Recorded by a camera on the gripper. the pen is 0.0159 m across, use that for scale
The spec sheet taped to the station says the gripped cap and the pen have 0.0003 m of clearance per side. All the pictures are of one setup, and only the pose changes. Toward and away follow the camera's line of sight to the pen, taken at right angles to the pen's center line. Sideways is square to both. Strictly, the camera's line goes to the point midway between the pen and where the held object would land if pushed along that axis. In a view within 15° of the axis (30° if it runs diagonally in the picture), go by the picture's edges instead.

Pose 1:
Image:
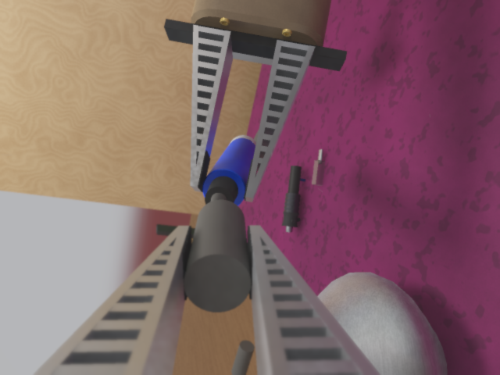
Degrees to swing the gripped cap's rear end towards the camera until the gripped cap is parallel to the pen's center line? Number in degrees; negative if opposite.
-3
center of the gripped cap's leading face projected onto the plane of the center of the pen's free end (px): (226, 207)
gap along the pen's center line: 16 mm

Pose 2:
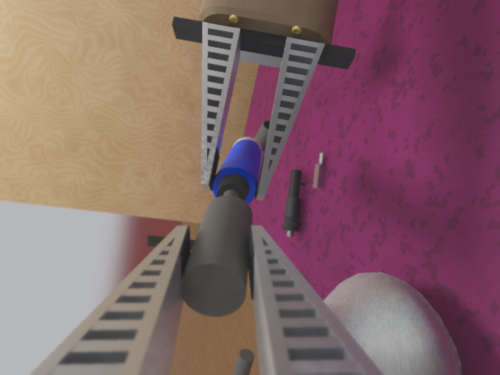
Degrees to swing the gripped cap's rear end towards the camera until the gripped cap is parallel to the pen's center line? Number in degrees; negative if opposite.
7
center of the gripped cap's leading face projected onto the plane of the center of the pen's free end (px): (232, 206)
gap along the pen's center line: 14 mm

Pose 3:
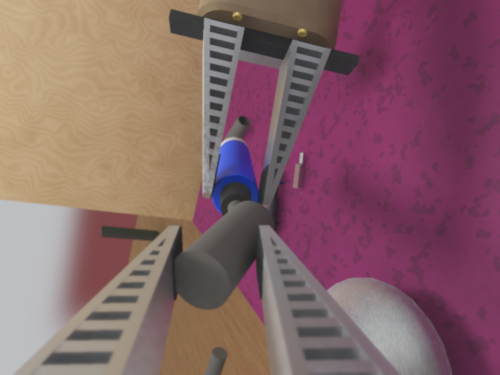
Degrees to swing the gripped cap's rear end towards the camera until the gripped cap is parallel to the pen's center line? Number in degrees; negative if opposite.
-2
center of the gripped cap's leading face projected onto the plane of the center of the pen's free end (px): (250, 218)
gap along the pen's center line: 5 mm

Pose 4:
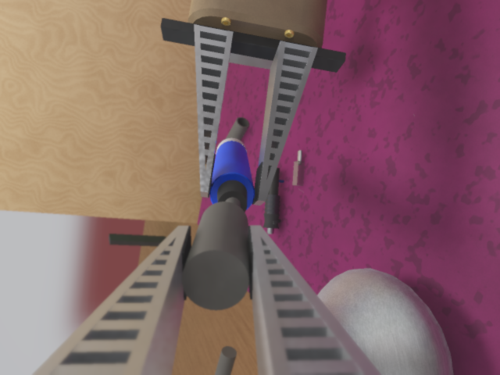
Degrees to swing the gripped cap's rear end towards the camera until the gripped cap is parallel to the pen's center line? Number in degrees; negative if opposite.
-2
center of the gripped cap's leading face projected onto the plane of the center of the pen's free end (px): (224, 214)
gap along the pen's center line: 11 mm

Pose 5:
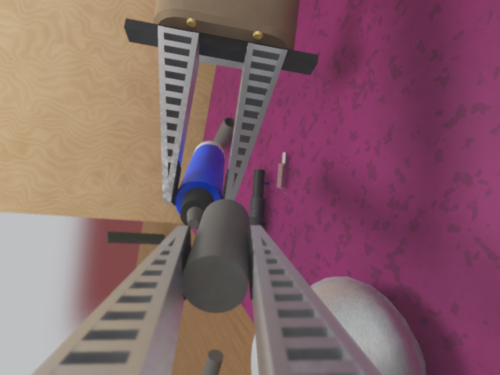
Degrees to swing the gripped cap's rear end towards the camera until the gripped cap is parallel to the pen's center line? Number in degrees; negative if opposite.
1
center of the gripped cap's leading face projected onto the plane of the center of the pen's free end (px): (226, 218)
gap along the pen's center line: 3 mm

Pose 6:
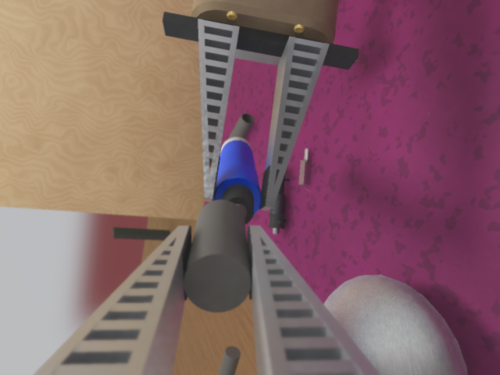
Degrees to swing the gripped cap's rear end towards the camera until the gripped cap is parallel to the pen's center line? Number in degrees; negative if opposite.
-1
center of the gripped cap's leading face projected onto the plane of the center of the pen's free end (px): (221, 221)
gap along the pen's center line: 0 mm

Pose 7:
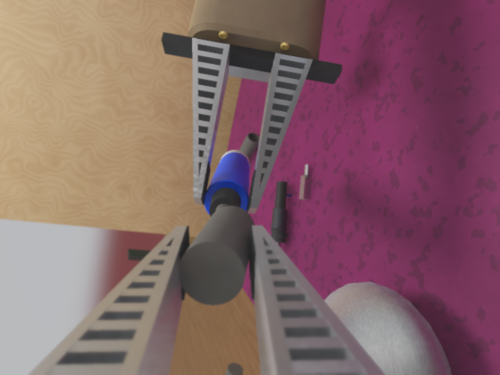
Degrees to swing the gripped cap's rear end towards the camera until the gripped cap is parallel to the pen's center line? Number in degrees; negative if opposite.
-4
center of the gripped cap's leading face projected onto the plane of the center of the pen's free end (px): (232, 219)
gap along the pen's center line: 12 mm

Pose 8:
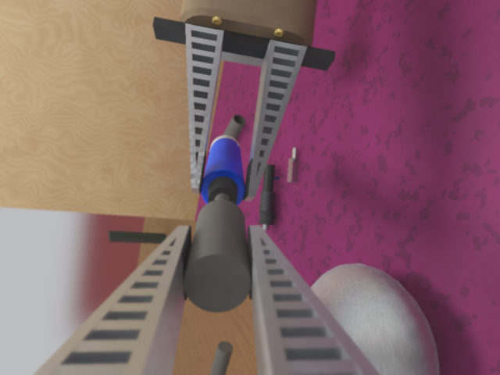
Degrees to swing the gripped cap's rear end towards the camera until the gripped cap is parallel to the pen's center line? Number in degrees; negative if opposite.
0
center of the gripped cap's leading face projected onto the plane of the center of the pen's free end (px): (222, 208)
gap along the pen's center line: 15 mm
